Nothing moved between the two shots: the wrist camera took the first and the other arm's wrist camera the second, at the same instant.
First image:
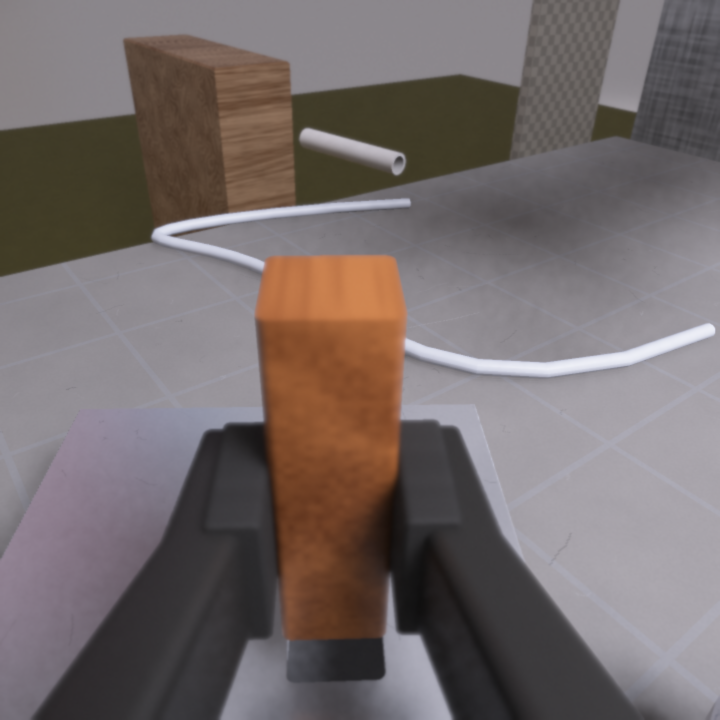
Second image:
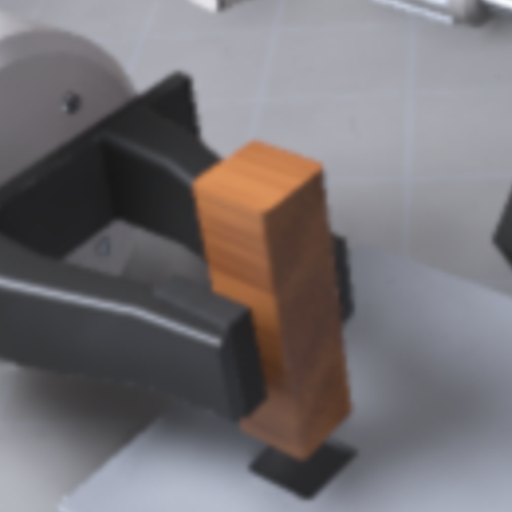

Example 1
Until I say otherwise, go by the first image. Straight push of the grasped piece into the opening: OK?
Yes. It's lined up and straight, so slide it straight in.

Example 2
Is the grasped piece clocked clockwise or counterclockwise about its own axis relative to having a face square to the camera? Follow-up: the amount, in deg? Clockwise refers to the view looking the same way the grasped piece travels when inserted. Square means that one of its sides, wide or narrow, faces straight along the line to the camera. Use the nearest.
0°

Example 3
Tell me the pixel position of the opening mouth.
x=335, y=635

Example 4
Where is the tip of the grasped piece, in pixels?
x=334, y=593

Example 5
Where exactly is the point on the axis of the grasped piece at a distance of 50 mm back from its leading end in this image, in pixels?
x=331, y=356

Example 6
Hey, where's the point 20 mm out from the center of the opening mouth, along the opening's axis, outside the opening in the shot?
x=335, y=564

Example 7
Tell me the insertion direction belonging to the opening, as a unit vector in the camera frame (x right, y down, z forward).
[-0.02, 0.83, 0.55]

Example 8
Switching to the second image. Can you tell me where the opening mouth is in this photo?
x=302, y=460

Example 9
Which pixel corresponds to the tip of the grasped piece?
x=296, y=419

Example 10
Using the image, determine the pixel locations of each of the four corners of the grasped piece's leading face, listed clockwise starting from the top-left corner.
x=238, y=428, x=290, y=379, x=355, y=409, x=303, y=461

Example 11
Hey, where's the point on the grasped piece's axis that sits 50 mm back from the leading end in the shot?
x=265, y=222

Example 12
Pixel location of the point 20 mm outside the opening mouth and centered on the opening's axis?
x=291, y=392

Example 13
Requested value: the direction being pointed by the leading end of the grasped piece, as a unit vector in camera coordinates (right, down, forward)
[0.05, 0.82, 0.57]

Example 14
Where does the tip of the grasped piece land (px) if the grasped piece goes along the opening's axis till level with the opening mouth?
x=303, y=459

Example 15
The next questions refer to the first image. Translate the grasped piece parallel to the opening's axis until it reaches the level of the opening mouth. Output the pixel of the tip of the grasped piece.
x=334, y=635
